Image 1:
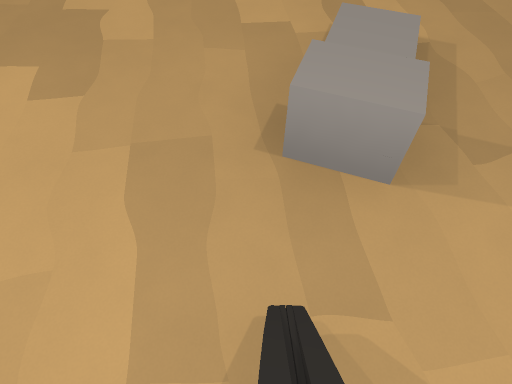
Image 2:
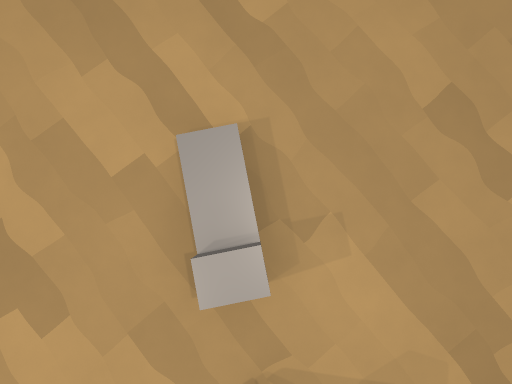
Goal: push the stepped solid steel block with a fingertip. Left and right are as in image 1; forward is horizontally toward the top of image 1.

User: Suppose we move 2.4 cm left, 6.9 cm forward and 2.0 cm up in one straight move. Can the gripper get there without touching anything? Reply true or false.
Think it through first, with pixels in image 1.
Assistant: Path of the gripper's tip: [285, 310] to [214, 100]
Height above the table: 0.9 cm to 3.0 cm
Nothing is in the way.
Answer: true
